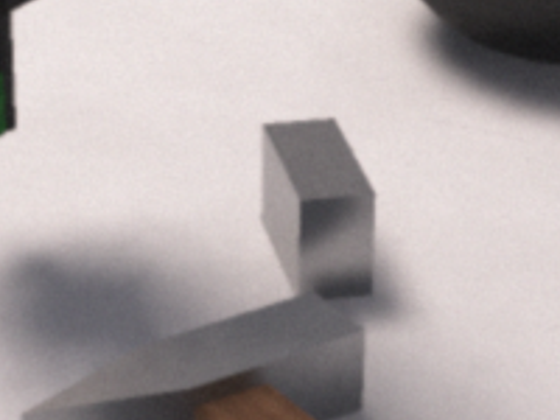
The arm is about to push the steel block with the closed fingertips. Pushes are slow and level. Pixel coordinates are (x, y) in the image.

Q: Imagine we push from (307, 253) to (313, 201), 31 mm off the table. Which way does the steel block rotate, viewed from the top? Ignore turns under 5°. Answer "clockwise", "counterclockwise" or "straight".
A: straight
